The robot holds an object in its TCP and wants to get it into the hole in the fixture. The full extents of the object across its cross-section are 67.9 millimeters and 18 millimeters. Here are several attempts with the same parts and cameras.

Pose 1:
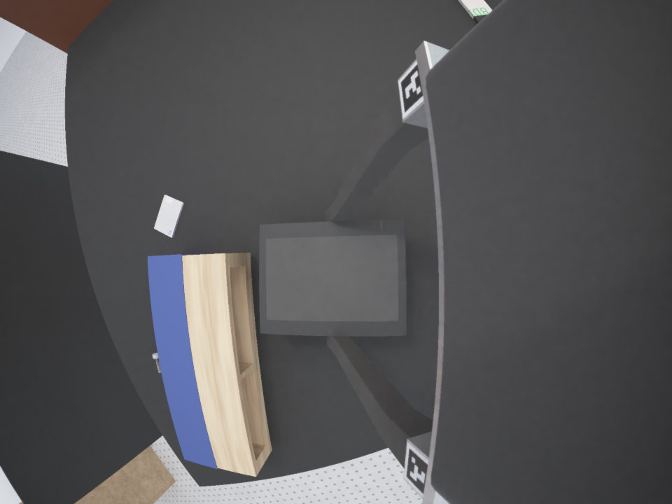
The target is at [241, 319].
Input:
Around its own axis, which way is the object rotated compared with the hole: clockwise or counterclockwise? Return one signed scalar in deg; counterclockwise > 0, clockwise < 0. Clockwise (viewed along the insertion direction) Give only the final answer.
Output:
-5

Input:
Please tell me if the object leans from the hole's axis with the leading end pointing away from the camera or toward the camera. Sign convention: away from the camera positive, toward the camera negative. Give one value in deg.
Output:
-2

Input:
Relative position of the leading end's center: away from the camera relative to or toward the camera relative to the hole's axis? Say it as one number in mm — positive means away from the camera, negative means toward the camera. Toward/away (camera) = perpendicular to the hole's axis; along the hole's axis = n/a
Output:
-5.5

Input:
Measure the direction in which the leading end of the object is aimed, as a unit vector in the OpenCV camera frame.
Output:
[-0.99, 0.02, 0.12]

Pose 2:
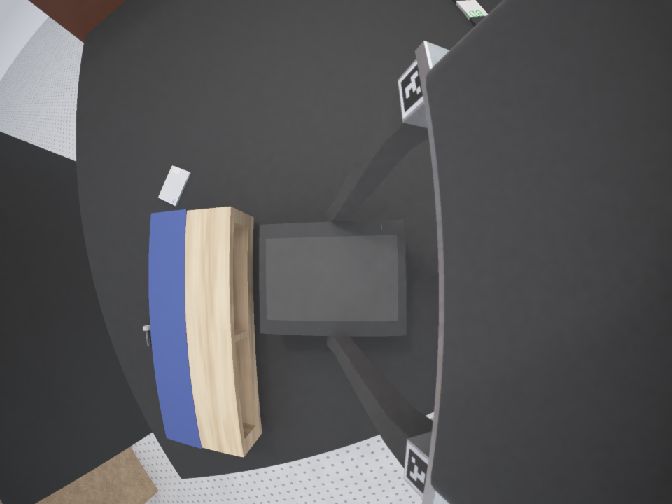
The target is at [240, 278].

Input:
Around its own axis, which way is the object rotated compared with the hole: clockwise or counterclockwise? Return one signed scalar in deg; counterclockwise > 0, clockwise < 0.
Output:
0

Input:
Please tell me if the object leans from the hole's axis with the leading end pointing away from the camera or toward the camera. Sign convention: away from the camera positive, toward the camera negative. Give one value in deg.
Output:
0

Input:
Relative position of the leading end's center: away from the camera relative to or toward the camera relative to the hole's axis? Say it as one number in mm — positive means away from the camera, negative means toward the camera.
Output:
0.0

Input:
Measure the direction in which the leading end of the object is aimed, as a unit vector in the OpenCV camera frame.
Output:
[-0.99, 0.02, 0.12]

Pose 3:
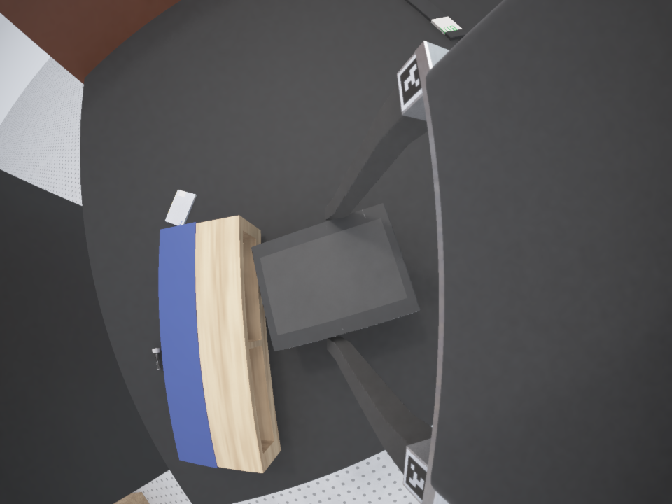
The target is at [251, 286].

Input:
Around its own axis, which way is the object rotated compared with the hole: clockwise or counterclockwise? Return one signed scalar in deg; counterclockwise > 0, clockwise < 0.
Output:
-3

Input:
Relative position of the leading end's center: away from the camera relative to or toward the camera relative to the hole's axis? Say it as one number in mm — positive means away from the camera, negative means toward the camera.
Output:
-3.4

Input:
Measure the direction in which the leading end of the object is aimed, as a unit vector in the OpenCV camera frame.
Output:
[-0.95, 0.30, 0.10]

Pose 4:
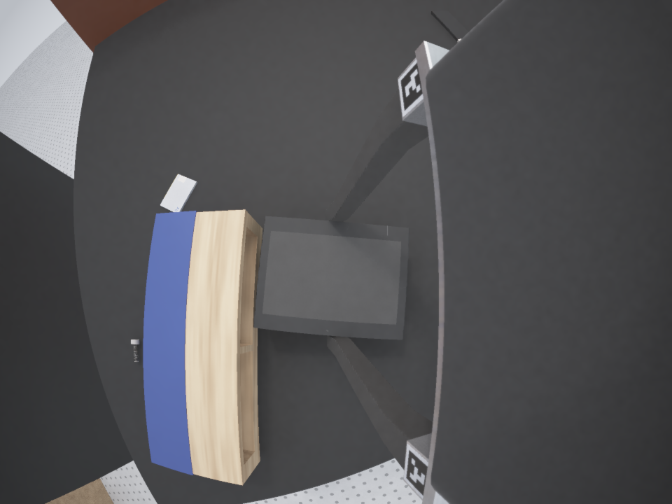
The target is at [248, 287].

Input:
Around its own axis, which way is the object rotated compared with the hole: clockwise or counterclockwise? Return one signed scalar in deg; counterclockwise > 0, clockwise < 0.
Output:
4

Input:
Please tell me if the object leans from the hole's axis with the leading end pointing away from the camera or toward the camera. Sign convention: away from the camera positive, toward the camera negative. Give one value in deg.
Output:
-4

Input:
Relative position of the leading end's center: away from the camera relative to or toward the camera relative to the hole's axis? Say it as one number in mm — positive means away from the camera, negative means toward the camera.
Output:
2.4

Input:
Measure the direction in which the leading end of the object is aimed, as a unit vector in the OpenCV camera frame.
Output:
[-1.00, -0.08, -0.01]

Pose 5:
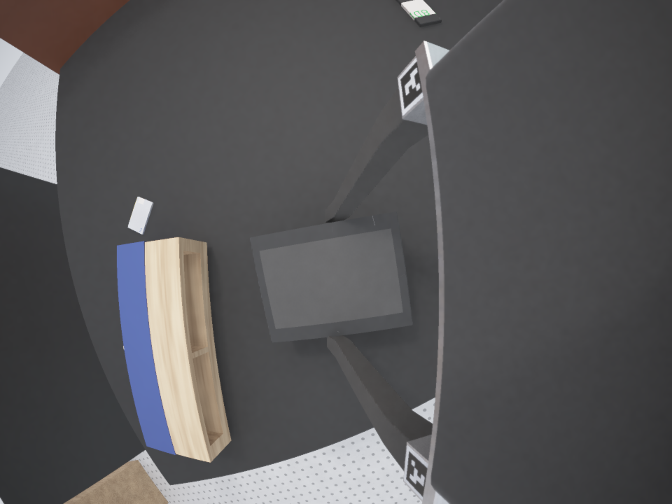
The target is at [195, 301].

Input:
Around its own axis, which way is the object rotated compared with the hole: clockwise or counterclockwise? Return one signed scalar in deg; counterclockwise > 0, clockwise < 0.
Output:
10

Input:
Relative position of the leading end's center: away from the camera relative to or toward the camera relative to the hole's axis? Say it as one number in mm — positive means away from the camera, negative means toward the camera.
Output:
-4.0

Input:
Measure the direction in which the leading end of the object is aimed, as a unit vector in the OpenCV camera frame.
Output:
[-0.98, 0.16, 0.12]

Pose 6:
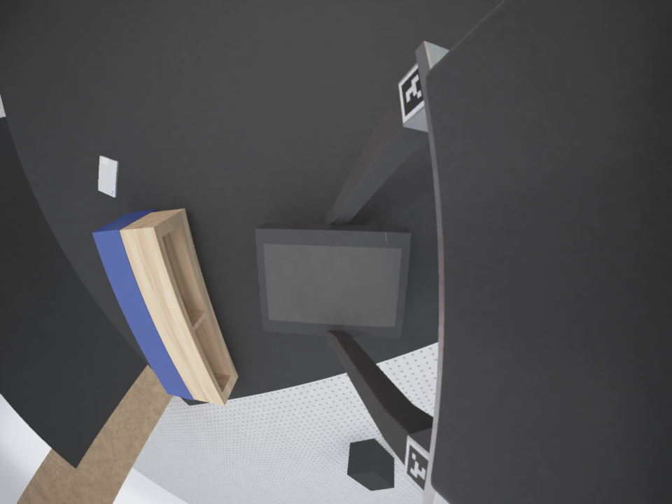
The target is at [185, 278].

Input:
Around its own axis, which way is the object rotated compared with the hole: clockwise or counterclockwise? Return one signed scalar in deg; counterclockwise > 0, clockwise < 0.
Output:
-9

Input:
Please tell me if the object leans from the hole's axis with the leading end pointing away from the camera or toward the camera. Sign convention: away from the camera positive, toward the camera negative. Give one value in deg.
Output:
-2

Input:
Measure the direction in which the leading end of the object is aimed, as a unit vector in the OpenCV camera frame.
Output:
[-1.00, -0.04, 0.09]

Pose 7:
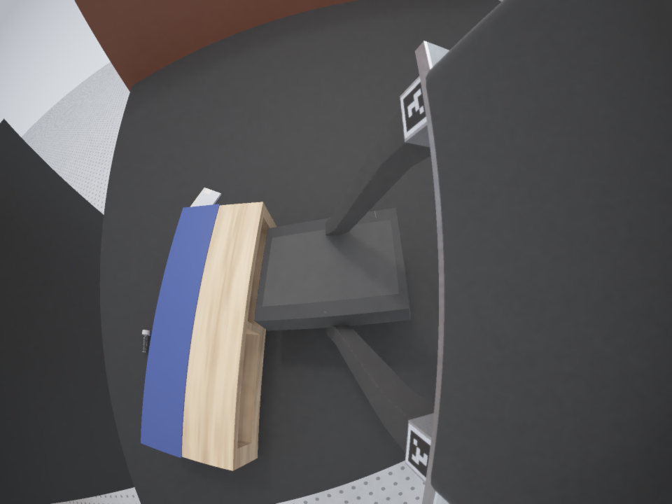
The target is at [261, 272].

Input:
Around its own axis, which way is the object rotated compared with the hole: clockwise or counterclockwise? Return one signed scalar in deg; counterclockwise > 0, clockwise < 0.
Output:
-7

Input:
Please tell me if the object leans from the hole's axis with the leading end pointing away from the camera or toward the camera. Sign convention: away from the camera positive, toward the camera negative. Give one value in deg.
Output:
6

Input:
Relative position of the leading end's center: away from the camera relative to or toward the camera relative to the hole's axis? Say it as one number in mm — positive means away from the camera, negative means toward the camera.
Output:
-0.8

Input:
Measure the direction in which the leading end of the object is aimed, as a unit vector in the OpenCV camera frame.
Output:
[-0.97, 0.13, 0.22]

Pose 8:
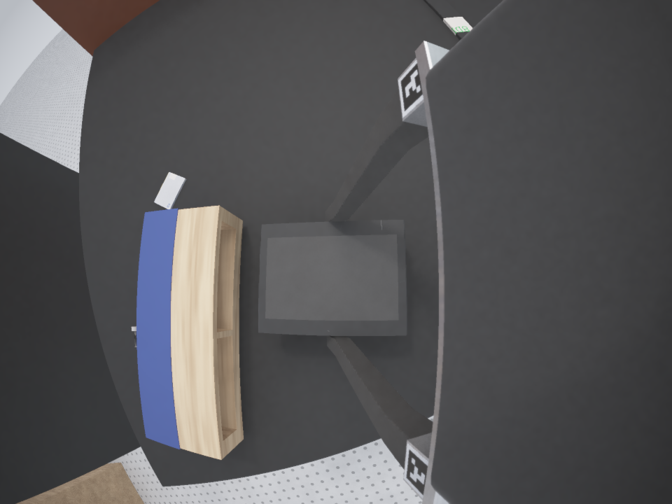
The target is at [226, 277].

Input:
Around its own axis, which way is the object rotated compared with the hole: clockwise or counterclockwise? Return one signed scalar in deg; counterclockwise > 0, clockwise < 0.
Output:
0

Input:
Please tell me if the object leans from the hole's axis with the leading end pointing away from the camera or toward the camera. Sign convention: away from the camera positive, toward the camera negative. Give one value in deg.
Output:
0

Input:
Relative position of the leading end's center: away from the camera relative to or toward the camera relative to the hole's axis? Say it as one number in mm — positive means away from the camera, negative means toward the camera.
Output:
0.7

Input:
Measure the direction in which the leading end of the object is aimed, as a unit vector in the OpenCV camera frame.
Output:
[-0.99, 0.02, 0.13]
